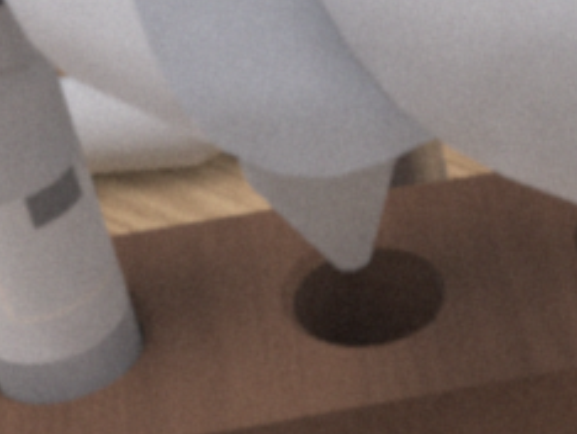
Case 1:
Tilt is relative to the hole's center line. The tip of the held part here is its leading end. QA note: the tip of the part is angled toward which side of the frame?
Right
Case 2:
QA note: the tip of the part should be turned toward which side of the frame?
Left
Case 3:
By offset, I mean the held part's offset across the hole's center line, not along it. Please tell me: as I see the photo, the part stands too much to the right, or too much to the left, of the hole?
Too much to the left
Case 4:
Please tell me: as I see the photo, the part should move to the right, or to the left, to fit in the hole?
To the right
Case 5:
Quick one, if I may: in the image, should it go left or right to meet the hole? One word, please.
right
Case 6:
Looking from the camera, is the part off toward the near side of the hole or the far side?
Near side
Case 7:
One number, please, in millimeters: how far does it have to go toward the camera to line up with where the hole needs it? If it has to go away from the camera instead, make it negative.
-3.8 mm
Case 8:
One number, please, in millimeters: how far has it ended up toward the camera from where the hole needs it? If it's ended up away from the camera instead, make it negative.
+3.8 mm
